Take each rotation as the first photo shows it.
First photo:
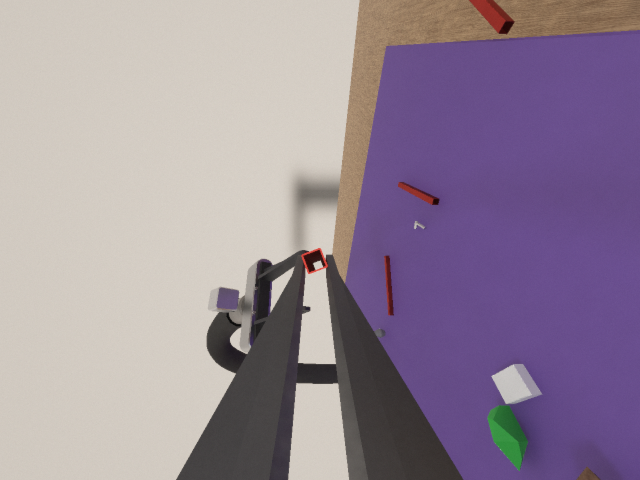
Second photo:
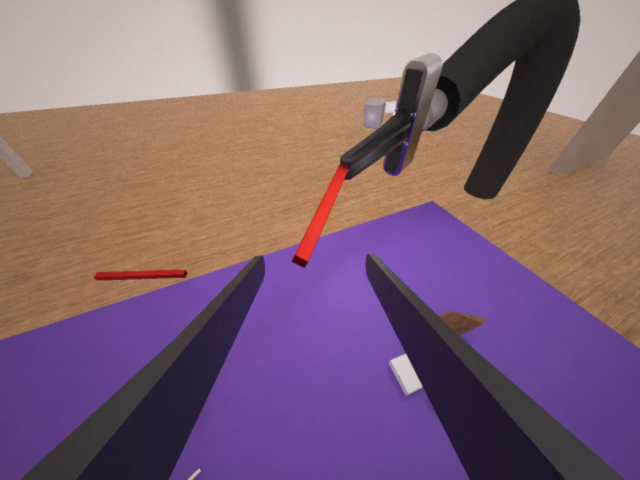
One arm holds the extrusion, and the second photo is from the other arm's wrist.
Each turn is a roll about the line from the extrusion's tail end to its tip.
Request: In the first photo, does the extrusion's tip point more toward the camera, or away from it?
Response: Away
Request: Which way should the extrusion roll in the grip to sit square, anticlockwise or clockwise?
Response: Clockwise
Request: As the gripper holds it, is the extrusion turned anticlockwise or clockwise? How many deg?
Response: 20.0° anticlockwise
